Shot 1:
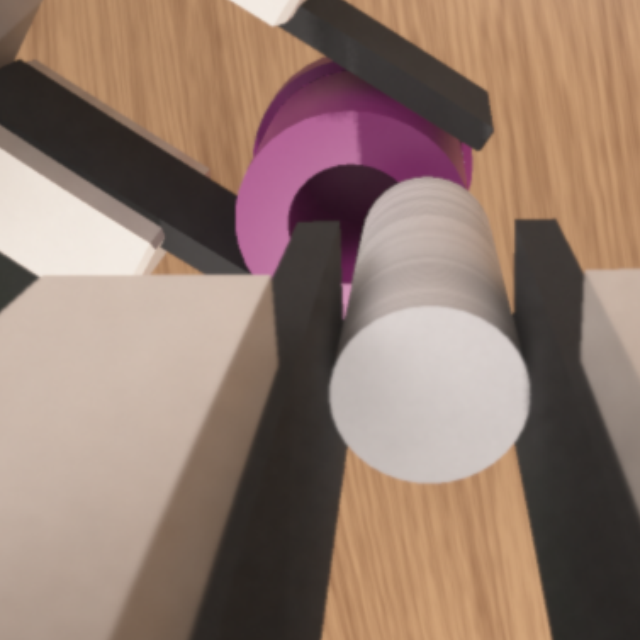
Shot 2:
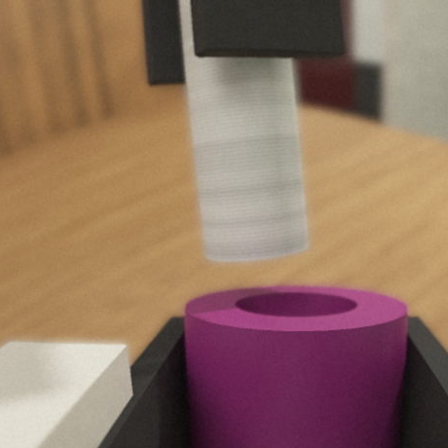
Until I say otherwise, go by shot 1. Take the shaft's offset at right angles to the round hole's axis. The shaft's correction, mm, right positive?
-9 mm
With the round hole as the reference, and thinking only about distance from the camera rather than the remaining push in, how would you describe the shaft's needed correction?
Further from the camera
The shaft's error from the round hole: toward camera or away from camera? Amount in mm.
Toward camera, 2 mm.
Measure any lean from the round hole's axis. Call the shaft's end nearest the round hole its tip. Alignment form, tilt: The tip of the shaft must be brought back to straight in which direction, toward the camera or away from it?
The tip must be brought back 7° toward the camera.
